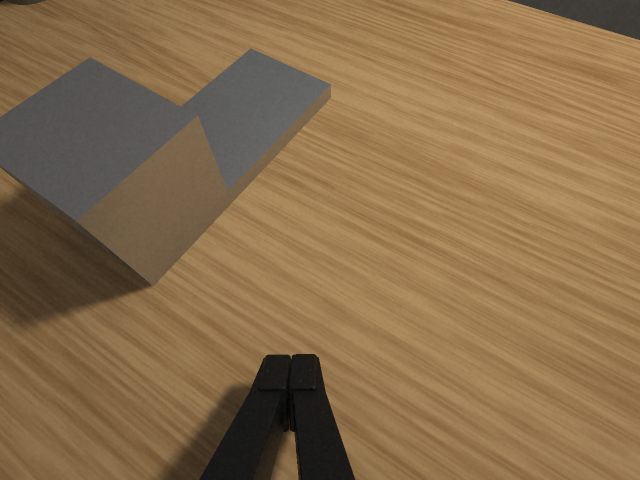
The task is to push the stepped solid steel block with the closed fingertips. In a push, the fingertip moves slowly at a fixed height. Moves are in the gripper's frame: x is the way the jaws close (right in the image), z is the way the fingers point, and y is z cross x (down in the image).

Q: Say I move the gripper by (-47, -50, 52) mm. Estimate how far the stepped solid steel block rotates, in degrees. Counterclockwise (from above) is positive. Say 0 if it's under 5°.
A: 0

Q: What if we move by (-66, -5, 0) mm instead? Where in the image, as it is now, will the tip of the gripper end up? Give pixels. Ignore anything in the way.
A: (91, 363)

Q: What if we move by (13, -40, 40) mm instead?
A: (328, 226)
